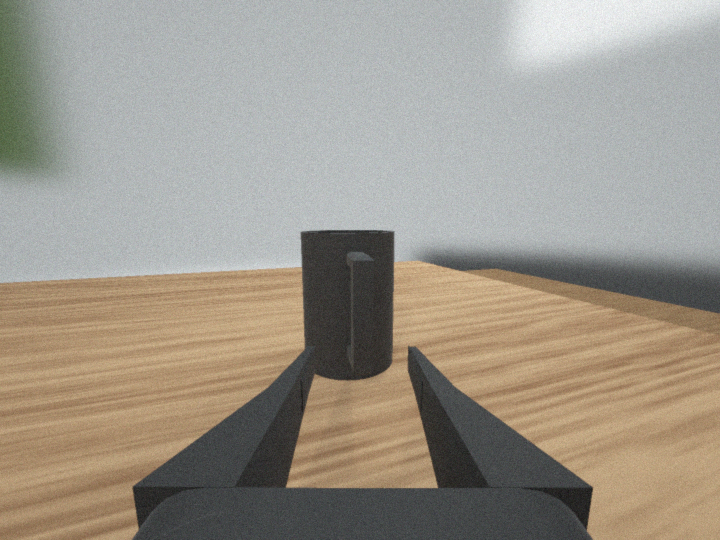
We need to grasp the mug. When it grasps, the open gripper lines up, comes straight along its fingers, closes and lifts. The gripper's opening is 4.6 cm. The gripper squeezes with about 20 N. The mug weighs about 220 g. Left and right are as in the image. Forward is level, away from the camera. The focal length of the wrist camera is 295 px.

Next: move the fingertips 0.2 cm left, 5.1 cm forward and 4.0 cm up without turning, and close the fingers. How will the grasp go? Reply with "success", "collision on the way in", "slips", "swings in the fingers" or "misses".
success

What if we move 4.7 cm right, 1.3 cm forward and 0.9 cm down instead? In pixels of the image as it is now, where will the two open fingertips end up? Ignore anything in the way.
(404, 361) and (488, 361)

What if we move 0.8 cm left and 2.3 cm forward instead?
(307, 339) and (387, 339)

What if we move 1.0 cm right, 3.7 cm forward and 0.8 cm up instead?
(339, 318) and (414, 318)

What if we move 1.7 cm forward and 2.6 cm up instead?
(318, 298) and (403, 298)
